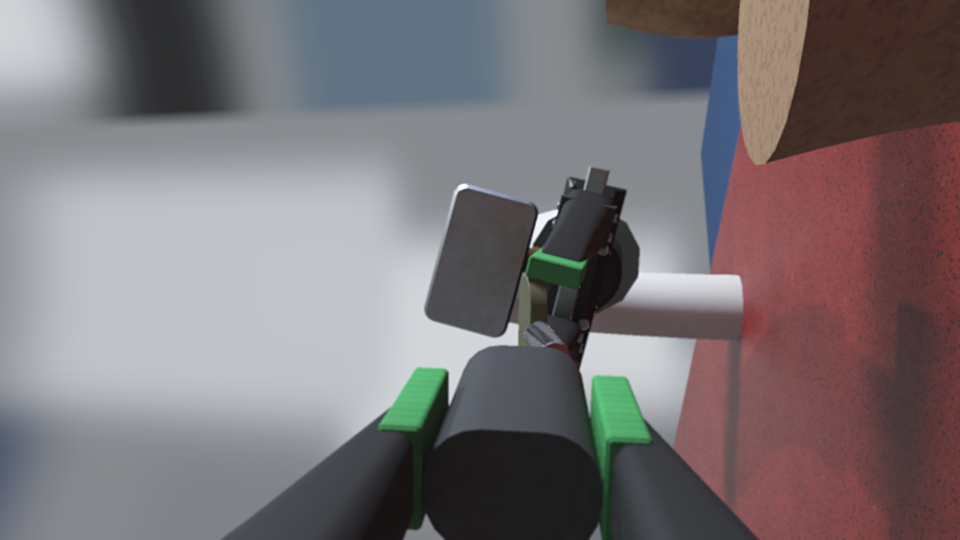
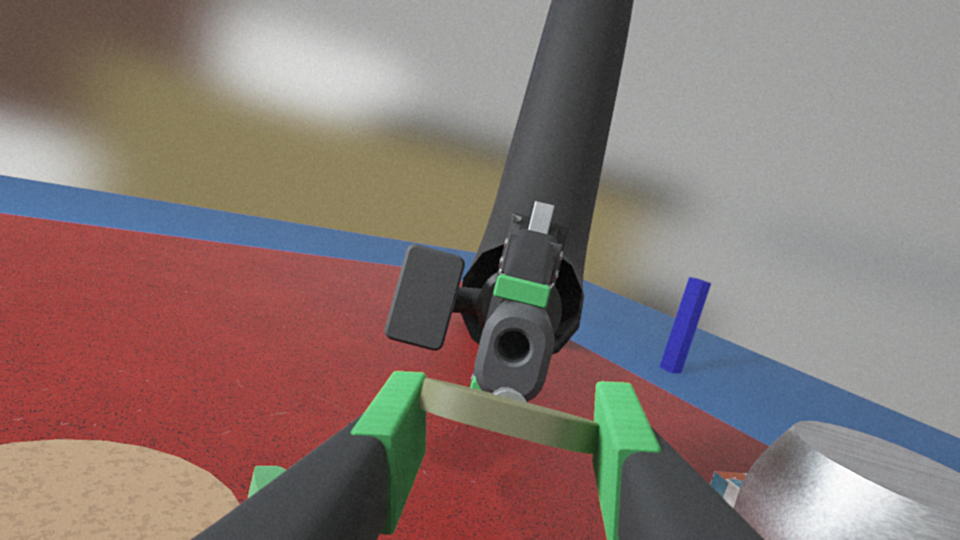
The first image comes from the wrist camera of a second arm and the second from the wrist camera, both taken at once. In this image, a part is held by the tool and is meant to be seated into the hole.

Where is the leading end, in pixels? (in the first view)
[554, 357]
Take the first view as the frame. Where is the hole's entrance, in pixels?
[510, 382]
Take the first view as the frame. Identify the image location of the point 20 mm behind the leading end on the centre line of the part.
[539, 336]
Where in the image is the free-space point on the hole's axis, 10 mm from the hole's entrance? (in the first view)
[512, 367]
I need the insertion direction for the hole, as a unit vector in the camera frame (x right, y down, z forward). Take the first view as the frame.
[-0.10, 0.16, -0.98]
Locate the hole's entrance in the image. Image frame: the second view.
[513, 347]
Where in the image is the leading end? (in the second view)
[505, 405]
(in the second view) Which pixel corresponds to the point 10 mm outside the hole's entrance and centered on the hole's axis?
[512, 352]
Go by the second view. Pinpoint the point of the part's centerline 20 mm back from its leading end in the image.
[507, 410]
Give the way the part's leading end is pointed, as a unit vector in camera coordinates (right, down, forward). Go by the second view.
[0.02, 0.17, 0.99]
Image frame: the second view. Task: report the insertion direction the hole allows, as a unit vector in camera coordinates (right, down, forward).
[0.08, -0.01, 1.00]
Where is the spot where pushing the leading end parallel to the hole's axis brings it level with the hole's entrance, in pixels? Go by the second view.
[509, 384]
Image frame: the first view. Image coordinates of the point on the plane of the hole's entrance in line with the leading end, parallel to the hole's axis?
[556, 390]
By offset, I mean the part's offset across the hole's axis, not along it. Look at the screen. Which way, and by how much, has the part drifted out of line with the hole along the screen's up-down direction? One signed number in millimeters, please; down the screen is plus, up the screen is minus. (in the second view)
+9.6 mm
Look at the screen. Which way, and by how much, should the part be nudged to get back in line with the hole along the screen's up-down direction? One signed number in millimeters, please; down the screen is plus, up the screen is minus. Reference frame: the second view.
-9.6 mm
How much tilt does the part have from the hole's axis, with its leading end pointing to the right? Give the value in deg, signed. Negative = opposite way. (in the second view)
-3
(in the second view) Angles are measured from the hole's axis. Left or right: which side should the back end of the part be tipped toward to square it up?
Left
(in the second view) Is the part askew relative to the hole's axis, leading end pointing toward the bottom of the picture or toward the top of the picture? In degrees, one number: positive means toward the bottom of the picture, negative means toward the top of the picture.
10
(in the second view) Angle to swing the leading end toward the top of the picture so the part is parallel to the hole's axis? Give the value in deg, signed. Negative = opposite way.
10
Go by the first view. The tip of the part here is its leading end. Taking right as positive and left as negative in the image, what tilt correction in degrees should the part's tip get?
-11°
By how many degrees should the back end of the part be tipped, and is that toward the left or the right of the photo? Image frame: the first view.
11°, toward the right.
